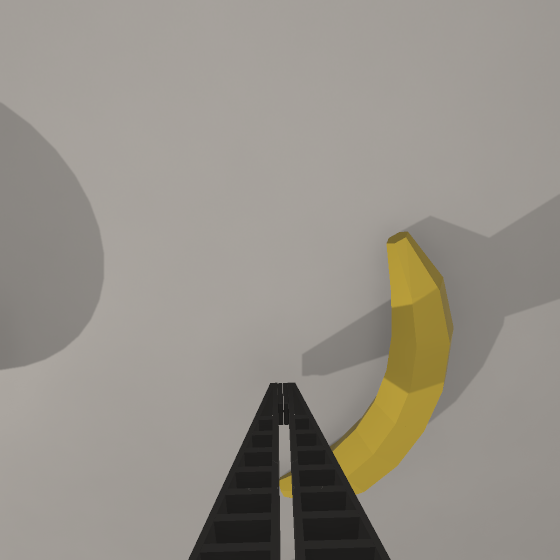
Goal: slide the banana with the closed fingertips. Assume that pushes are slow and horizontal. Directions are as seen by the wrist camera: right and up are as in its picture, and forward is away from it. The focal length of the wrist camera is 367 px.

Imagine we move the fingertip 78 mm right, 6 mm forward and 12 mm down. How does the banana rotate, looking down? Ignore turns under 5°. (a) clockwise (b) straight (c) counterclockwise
c

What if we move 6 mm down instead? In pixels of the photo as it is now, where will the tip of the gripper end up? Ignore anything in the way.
[282, 406]
